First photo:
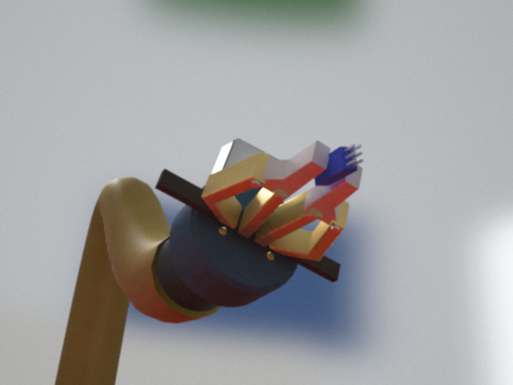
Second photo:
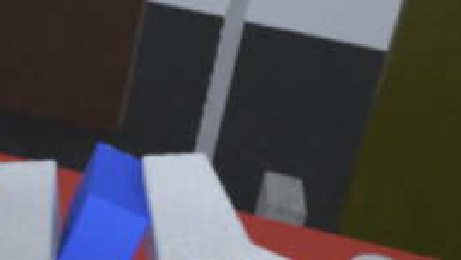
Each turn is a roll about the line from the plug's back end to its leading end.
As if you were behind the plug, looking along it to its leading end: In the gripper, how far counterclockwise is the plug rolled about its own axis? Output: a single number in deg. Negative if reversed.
-27

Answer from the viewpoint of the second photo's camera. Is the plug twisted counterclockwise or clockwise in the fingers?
clockwise

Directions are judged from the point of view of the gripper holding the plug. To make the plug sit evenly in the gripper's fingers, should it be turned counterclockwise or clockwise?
counterclockwise

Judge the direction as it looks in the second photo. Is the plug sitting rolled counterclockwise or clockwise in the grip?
clockwise
